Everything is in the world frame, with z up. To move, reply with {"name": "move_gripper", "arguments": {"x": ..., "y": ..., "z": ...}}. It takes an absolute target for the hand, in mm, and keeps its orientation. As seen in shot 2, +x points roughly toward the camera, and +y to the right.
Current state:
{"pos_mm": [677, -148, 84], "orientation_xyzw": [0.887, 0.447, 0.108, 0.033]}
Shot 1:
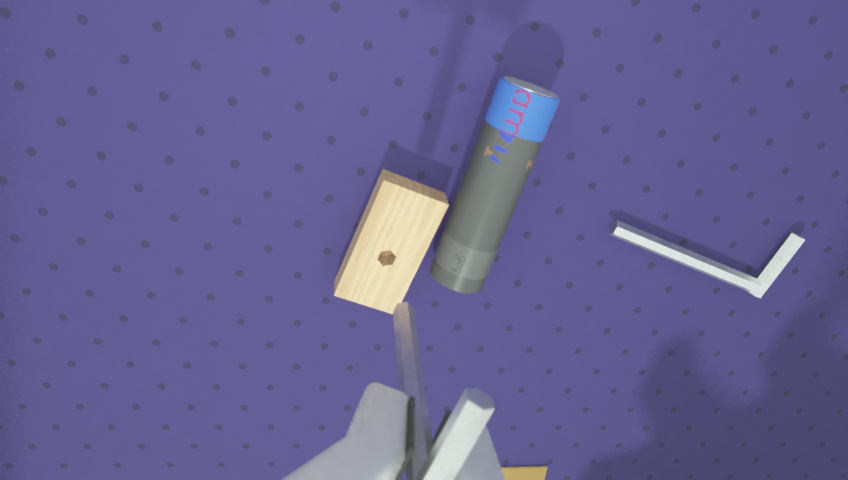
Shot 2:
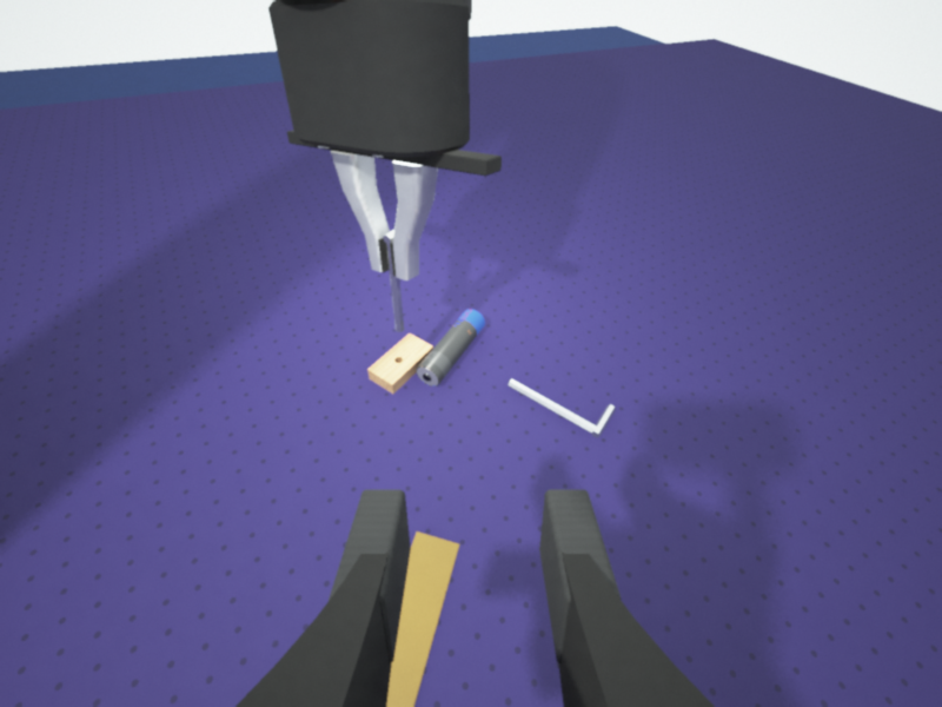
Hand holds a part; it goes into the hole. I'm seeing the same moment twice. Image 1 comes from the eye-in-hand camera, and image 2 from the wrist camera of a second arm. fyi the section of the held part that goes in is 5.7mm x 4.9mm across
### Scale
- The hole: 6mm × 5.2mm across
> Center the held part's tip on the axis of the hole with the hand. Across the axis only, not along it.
{"name": "move_gripper", "arguments": {"x": 676, "y": -151, "z": 84}}
